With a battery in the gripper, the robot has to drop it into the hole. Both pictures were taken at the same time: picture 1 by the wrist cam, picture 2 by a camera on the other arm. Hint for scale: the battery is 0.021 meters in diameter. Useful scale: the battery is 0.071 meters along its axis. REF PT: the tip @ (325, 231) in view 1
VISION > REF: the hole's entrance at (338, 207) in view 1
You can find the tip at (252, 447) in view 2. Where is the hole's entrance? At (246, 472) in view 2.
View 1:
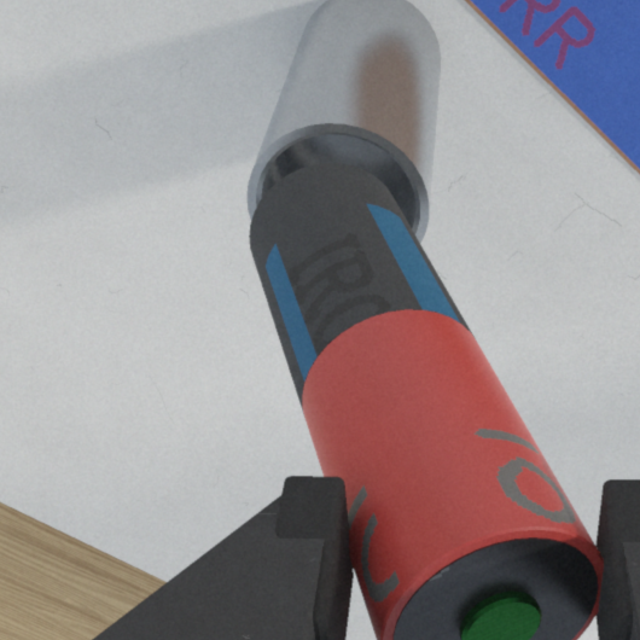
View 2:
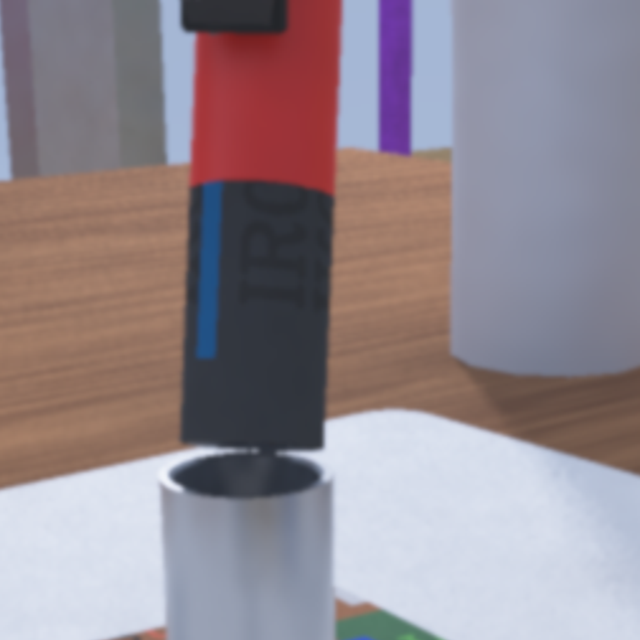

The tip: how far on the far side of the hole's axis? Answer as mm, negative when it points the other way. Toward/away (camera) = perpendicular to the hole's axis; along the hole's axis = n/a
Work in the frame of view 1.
1.7
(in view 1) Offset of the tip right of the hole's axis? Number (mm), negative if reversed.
-1.0
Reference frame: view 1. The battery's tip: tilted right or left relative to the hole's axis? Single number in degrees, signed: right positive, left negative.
-18
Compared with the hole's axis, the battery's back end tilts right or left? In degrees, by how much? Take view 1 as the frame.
Right, 18 degrees
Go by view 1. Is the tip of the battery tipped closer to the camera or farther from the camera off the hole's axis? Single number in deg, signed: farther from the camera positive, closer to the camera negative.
6
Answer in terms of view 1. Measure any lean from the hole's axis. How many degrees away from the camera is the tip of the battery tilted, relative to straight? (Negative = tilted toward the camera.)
6°
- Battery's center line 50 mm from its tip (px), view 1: (431, 468)
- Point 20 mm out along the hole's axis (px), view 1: (321, 287)
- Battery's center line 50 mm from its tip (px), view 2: (266, 100)
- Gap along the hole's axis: 4.3 mm
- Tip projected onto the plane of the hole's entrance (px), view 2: (252, 476)
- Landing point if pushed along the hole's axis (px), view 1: (328, 216)
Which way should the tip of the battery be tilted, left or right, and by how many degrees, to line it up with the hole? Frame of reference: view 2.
Right, 4 degrees
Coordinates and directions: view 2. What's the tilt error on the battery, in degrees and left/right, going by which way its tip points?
4° left
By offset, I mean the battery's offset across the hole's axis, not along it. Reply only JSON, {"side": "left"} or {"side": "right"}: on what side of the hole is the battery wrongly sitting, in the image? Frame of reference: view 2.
{"side": "right"}
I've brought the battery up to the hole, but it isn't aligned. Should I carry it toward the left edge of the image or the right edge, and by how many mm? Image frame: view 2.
The left edge, 0.9 mm
